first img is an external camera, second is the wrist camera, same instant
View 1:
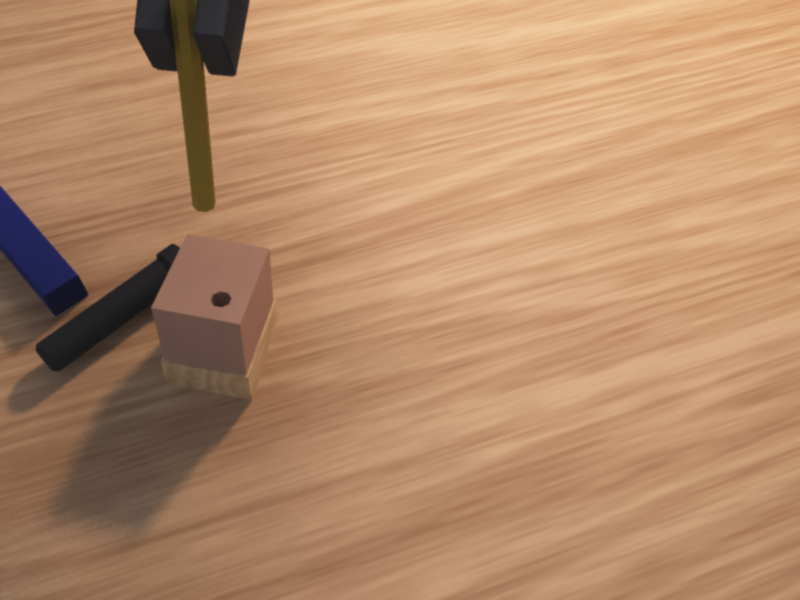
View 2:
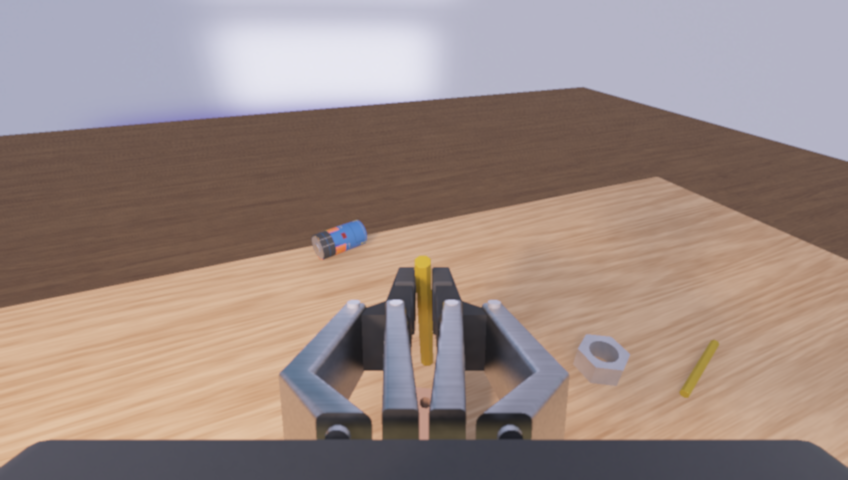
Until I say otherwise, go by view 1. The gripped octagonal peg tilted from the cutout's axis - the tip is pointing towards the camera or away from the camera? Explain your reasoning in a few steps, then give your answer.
Tip at (204, 205)
50 mm back along its center line: (192, 81)
If it were straight, that would be at (185, 85)
The difference has a component of 3.2 px away from the camera
At about 1.97 px/mm, that's 3.2 / 1.97 = 1.6 mm
Its rear end leans asin(1.6 / 50) = 2° that way, so its tip points towards the camera
Answer: towards
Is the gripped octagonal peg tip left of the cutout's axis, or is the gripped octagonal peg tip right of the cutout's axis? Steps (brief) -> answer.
Tip at (204, 205), cutout at (220, 299)
Gap along the axis ≈ 51.2 mm
Pushed straight in, it lands at (218, 298)
Its miss has a component of 2.3 px left
Scale that way ≈ 2.57 px/mm
Offset = 2.3 / 2.57 = 0.9 mm
Answer: left
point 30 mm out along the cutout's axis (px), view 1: (213, 247)
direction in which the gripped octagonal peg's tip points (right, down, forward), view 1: [-0.10, 0.67, 0.73]
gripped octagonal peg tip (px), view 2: (427, 360)
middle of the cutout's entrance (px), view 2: (425, 402)
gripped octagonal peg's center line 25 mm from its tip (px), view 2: (426, 336)
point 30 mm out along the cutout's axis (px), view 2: (425, 379)
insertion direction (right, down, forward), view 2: [0.00, 0.76, 0.66]
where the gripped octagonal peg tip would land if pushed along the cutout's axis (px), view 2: (426, 402)
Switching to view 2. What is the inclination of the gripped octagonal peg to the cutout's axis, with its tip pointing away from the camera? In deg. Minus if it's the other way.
2
